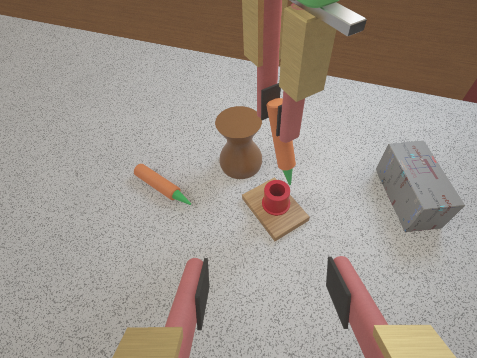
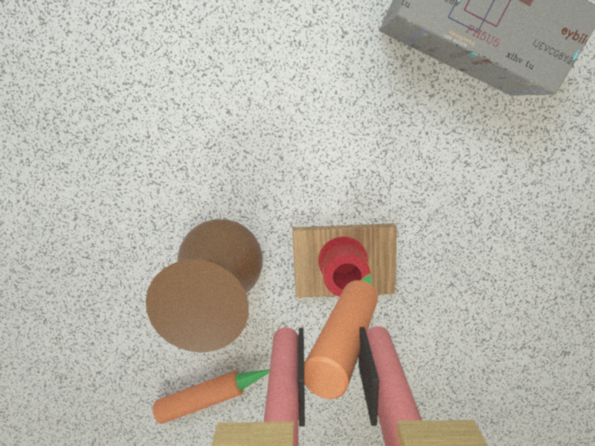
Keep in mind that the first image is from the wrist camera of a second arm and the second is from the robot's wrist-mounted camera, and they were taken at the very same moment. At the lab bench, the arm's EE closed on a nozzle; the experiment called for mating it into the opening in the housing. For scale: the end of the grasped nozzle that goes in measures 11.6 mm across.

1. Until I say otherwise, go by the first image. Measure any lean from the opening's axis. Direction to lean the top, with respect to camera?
Toward the camera.
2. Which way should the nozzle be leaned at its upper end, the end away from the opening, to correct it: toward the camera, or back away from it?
Toward the camera
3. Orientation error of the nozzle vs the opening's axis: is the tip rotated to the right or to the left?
Right
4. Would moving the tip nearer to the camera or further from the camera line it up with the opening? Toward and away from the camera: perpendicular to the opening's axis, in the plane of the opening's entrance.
Further
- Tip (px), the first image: (289, 184)
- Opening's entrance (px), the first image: (277, 189)
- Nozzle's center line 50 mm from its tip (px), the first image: (282, 140)
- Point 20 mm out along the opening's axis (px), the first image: (278, 178)
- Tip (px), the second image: (369, 276)
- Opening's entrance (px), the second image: (347, 276)
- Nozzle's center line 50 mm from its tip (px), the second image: (347, 325)
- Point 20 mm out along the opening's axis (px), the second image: (351, 292)
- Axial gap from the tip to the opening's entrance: 15 mm
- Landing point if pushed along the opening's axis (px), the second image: (364, 264)
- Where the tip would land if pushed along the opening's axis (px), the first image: (288, 193)
